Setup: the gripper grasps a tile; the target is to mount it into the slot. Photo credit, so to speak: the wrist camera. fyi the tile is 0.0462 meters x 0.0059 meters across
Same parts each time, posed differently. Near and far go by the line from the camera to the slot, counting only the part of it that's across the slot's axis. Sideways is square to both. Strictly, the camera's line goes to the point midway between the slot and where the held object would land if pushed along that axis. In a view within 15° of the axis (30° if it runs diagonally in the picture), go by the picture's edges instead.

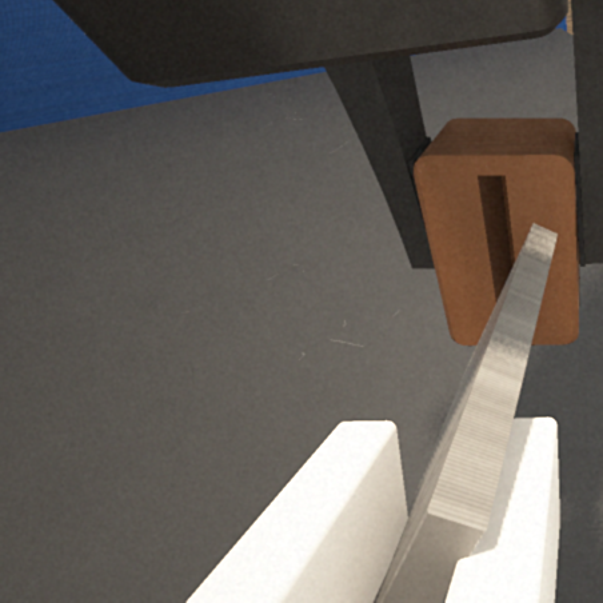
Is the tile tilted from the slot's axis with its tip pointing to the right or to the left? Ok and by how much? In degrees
Right, 4 degrees
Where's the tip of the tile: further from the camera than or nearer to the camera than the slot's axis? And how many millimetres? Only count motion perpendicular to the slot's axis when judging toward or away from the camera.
Further, 5.3 mm
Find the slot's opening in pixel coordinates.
[502, 260]
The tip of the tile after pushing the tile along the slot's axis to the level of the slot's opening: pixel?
[514, 280]
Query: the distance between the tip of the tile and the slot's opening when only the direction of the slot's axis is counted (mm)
10.7 mm

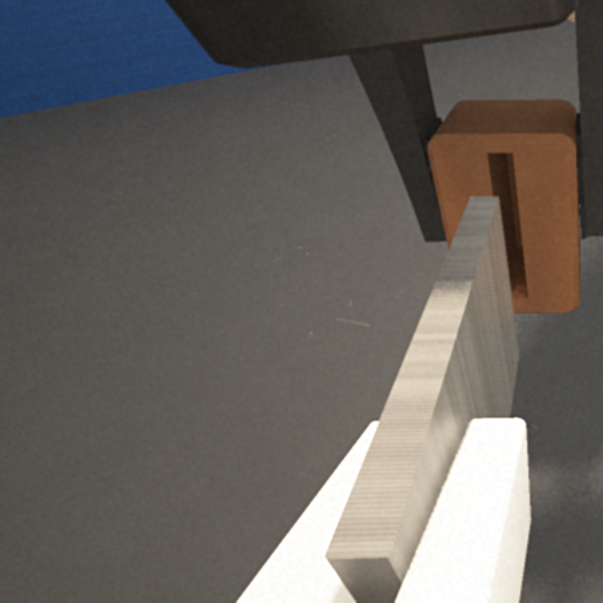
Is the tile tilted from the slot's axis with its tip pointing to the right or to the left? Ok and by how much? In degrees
0 degrees
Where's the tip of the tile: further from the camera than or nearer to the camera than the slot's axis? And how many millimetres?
0.0 mm
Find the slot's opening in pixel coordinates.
[509, 232]
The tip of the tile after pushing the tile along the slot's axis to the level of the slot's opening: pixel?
[509, 232]
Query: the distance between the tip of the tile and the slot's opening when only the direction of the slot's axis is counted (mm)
23.1 mm

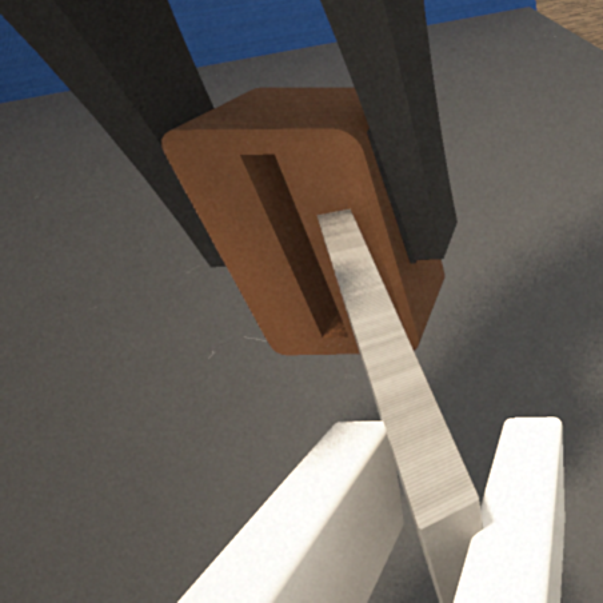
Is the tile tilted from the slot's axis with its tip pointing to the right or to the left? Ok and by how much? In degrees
Left, 23 degrees
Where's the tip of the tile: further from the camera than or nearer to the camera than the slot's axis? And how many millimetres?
Further, 1.8 mm
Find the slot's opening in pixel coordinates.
[301, 257]
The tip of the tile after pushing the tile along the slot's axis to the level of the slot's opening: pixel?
[363, 297]
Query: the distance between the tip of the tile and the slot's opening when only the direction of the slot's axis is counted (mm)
2.1 mm

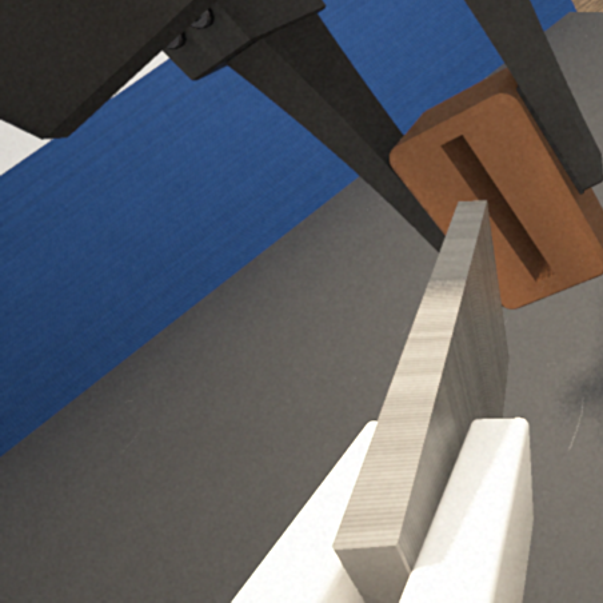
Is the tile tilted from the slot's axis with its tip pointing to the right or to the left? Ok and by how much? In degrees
Left, 2 degrees
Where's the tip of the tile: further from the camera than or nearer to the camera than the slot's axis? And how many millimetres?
Further, 7.5 mm
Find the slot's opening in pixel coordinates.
[503, 215]
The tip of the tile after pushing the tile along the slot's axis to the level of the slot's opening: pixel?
[499, 239]
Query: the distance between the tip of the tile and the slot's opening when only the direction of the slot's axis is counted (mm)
22.0 mm

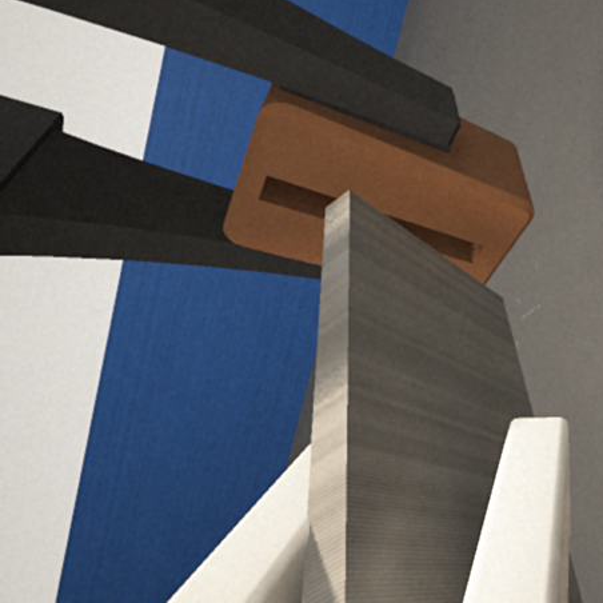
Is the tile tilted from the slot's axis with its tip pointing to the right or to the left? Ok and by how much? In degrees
Left, 4 degrees
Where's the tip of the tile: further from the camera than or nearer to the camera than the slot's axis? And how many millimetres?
Further, 1.1 mm
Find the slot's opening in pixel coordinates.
[383, 225]
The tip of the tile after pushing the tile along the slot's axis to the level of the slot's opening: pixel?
[427, 230]
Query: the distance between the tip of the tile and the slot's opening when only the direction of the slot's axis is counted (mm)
9.8 mm

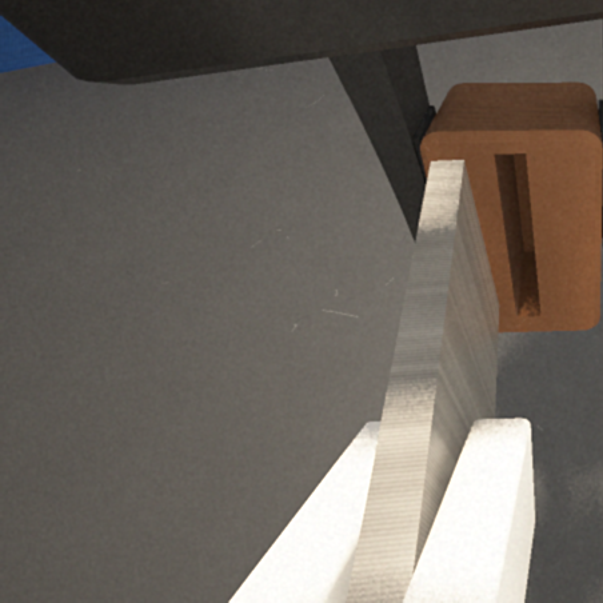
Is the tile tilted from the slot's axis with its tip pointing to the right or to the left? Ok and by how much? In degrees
Left, 6 degrees
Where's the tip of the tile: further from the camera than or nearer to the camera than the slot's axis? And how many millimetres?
Nearer, 1.2 mm
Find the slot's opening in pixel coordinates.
[520, 246]
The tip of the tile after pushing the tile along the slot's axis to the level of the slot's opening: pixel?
[474, 232]
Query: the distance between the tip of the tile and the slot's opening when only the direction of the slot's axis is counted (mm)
4.6 mm

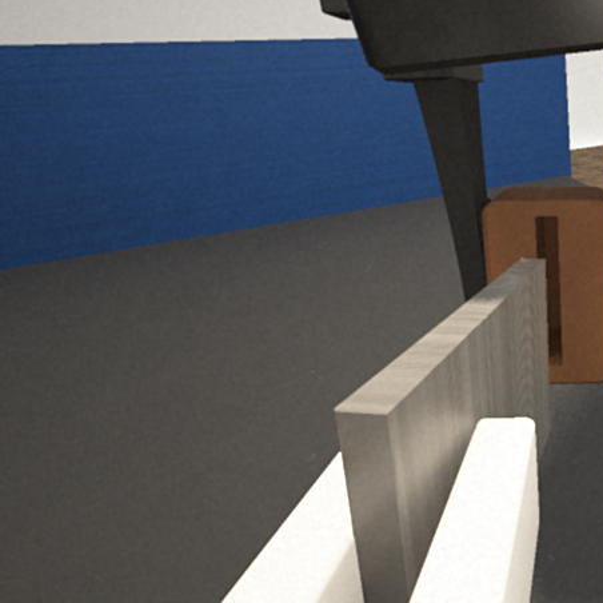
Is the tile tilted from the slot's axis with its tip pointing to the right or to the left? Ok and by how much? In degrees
Right, 9 degrees
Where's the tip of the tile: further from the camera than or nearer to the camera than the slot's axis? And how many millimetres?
Further, 6.1 mm
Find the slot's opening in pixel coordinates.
[549, 294]
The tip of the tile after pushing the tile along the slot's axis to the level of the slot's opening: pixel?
[543, 313]
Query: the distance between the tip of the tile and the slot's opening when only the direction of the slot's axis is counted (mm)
22.8 mm
